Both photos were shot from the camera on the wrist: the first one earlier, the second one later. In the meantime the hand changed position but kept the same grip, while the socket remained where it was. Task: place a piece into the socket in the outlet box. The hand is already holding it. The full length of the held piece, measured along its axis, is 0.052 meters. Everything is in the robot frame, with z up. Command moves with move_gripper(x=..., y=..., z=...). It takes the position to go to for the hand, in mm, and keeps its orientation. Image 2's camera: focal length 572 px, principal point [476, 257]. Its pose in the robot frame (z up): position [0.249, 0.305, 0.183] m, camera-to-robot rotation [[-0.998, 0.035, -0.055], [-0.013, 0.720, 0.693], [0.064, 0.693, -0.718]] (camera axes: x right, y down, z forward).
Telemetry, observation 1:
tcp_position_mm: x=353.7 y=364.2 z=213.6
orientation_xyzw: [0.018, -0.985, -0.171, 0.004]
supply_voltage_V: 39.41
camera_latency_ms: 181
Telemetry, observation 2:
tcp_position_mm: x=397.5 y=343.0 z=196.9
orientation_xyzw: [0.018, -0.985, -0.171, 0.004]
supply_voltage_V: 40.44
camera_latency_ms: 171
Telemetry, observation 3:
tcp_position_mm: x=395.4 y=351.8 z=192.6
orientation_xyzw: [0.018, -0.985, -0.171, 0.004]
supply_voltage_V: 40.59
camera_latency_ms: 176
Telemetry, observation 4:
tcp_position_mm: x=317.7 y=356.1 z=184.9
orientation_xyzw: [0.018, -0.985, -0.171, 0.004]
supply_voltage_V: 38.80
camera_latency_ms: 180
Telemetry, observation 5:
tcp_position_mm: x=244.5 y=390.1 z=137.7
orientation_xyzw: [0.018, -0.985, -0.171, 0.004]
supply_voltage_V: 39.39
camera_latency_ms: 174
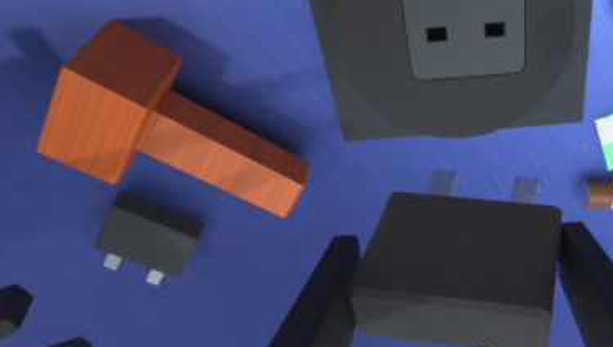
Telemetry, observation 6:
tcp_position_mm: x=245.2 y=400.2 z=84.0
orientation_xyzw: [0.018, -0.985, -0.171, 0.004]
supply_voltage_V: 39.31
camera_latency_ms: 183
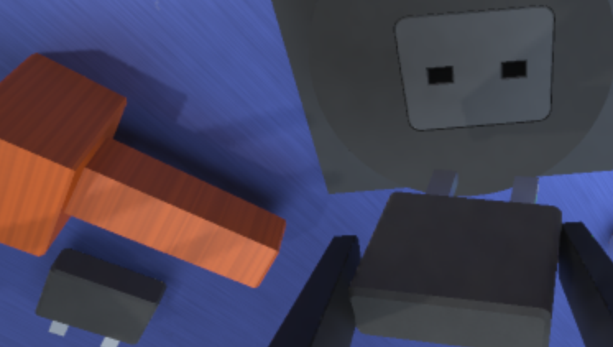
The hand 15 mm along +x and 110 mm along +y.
move_gripper(x=260.2, y=510.2, z=84.0)

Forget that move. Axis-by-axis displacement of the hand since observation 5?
x=0.7 y=10.1 z=-53.7
